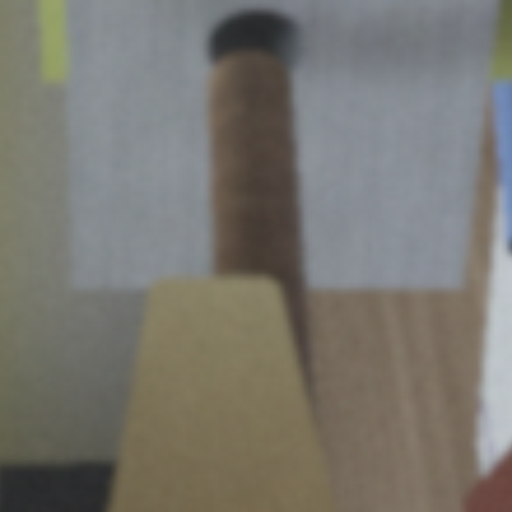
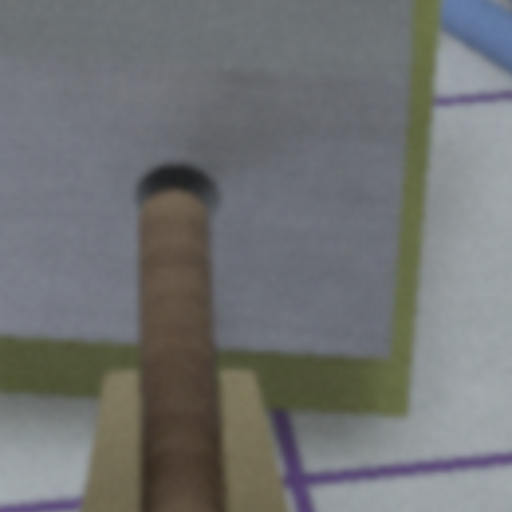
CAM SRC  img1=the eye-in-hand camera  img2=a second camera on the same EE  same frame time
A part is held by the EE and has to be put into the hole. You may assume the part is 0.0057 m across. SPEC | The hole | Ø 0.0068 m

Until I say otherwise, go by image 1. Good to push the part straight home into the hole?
Not yet. Tilt the part's back end 6.5° farther from the camera, pivoting on its leading end. Move the part 1 mm right. Then push it straight in.
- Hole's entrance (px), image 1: (257, 46)
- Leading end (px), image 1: (249, 82)
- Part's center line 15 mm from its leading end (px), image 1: (257, 229)
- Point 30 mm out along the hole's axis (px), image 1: (272, 393)
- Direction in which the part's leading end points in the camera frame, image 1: [0.00, -0.65, 0.76]
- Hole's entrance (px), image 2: (177, 197)
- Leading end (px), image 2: (173, 217)
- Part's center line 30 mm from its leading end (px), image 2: (181, 486)
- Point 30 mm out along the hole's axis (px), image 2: (137, 458)
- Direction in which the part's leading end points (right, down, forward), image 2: [0.00, -0.65, 0.76]
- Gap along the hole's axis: 3 mm
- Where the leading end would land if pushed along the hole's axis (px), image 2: (177, 191)
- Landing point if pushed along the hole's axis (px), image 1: (248, 47)
